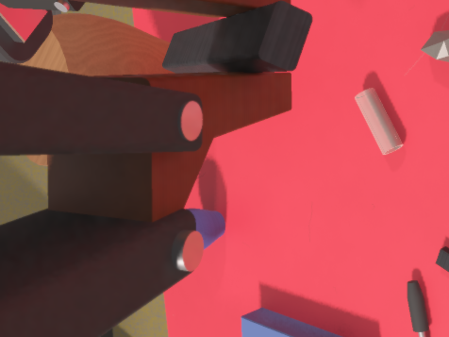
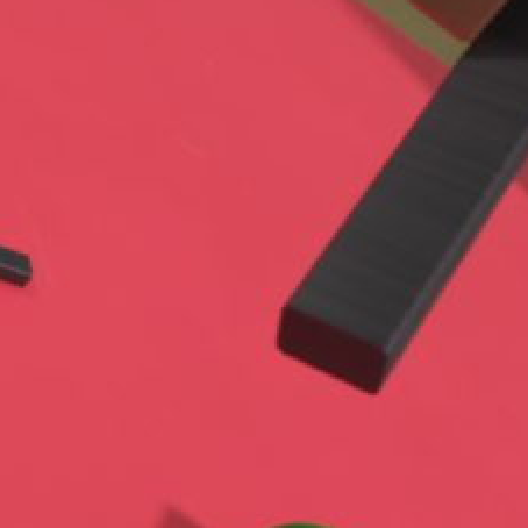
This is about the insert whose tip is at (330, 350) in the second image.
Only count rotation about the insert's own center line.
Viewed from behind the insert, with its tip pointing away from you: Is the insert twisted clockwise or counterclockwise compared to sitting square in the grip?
Clockwise

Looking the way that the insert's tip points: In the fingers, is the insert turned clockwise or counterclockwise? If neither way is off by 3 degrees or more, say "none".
Clockwise
